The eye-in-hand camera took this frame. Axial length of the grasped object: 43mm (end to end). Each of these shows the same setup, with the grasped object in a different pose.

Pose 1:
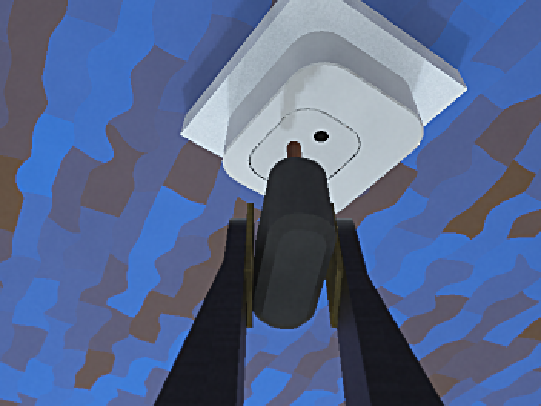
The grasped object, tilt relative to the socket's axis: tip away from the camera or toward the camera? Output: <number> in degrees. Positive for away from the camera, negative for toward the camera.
9

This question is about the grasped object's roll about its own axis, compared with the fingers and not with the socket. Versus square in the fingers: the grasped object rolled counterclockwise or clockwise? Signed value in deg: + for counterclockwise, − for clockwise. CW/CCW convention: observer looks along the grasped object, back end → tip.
-10

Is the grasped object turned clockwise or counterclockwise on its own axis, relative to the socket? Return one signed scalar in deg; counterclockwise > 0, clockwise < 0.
26

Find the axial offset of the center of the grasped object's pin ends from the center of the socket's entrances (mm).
13

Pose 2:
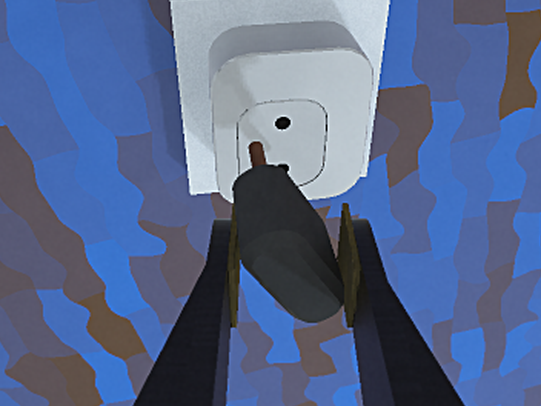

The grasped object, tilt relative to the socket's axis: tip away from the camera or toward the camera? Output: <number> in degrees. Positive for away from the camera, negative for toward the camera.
0

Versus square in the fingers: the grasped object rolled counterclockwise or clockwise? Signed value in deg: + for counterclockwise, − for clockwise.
29

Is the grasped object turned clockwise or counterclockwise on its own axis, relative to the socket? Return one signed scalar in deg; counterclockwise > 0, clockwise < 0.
29

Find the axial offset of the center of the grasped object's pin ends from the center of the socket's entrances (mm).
8

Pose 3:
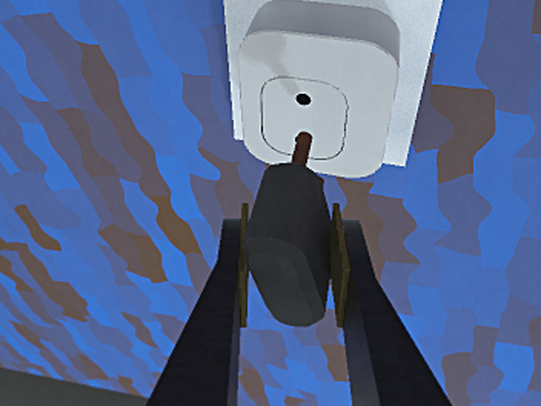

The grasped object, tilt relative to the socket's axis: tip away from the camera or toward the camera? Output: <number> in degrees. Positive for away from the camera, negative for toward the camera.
0

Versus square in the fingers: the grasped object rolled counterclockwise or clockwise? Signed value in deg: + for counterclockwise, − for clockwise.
15

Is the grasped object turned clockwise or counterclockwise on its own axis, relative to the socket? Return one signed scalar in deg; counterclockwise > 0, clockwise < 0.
14

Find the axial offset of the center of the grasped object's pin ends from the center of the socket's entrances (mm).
19

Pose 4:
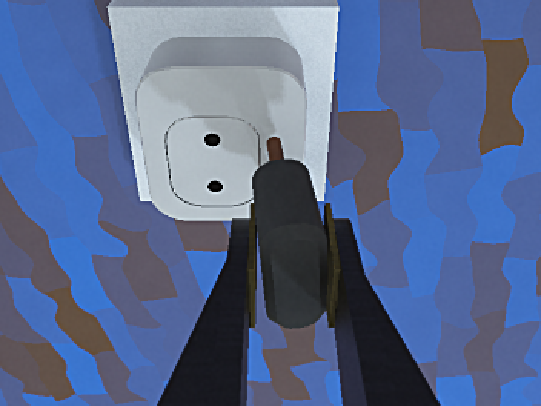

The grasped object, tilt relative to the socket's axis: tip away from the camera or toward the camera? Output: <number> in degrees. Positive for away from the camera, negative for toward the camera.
1

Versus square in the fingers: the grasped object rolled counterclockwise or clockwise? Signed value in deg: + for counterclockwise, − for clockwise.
4

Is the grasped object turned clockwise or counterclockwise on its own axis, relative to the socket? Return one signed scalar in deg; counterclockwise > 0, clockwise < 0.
4

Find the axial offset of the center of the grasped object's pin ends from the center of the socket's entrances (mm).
2

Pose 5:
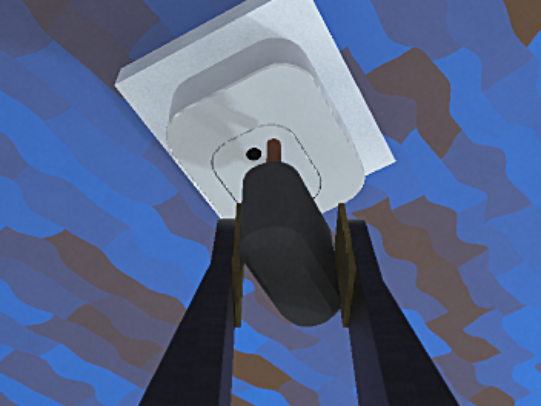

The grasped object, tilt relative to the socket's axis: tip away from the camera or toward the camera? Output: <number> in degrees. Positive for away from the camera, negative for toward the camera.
-2

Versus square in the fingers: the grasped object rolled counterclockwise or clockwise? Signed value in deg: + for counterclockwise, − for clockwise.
25

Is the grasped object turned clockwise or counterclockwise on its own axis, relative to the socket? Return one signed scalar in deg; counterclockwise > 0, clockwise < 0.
-3

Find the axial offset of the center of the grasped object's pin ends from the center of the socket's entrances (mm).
6

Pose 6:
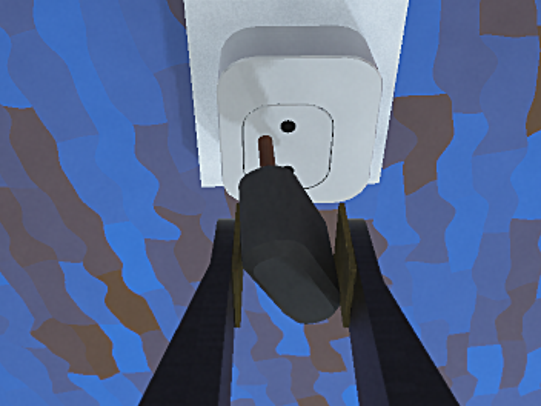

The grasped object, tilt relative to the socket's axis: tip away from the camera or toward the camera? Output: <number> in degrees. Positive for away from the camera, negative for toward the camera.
-4

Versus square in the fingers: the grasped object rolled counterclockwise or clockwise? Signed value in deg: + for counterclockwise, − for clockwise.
25

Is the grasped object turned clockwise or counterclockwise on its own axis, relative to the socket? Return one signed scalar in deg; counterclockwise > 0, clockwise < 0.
25

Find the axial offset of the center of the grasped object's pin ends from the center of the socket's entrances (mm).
9

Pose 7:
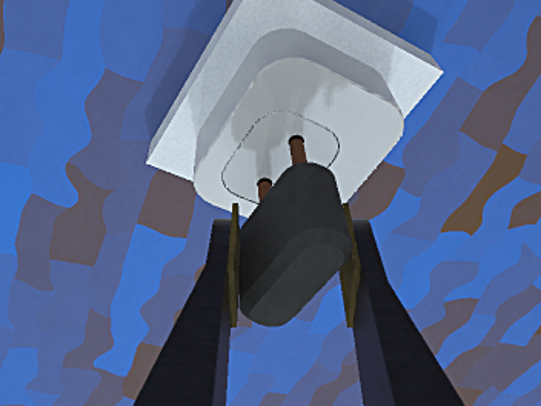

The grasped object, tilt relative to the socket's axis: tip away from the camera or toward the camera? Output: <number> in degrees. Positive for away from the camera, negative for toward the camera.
0

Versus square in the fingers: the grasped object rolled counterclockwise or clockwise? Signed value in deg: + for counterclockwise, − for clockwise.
-31

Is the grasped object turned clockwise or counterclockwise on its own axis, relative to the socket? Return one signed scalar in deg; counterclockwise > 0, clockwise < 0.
0

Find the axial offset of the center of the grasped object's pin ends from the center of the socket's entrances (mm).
1
